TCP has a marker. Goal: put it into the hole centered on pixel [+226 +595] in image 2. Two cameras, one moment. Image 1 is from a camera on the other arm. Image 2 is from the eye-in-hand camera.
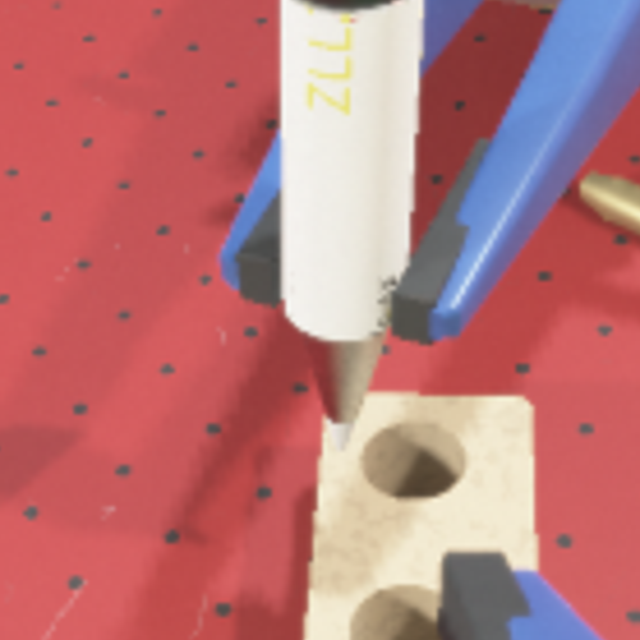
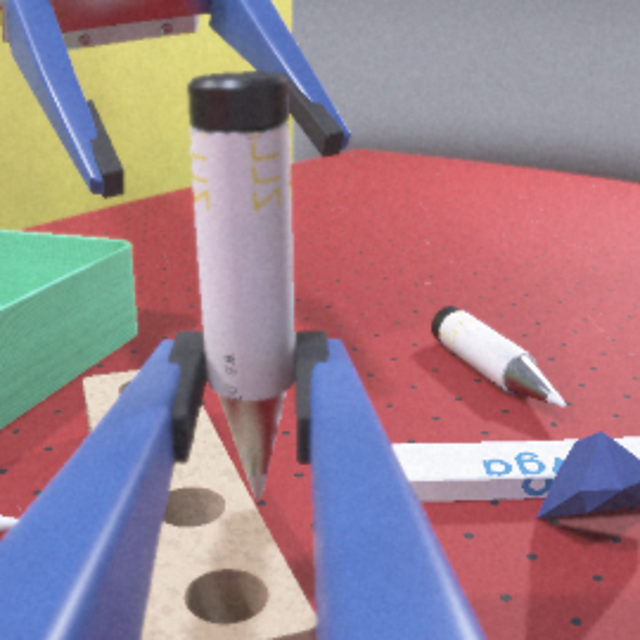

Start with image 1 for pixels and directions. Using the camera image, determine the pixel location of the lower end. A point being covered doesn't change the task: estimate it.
(341, 446)

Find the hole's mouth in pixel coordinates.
(413, 460)

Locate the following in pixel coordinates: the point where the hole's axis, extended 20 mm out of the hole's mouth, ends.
(414, 376)

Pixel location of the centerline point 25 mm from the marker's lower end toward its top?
(344, 324)

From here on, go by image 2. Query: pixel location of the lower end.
(258, 496)

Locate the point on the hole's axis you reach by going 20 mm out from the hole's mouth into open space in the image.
(221, 520)

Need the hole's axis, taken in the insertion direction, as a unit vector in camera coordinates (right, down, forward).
[0.01, 0.94, 0.34]

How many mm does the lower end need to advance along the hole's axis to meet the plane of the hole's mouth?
15.9 mm

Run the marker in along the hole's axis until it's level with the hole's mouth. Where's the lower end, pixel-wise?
(260, 553)

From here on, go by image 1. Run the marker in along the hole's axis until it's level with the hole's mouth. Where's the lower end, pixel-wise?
(343, 511)

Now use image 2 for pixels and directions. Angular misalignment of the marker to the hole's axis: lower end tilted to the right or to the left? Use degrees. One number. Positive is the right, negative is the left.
1

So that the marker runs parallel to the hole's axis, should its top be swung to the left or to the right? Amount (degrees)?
1° right

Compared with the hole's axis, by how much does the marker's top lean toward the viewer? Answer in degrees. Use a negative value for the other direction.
3

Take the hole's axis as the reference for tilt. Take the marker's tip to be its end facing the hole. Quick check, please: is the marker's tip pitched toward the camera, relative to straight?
No

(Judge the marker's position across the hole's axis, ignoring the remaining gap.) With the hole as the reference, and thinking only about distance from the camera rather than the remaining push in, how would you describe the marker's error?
Further from the camera than the target

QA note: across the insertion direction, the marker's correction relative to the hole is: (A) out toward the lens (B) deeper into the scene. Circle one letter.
A
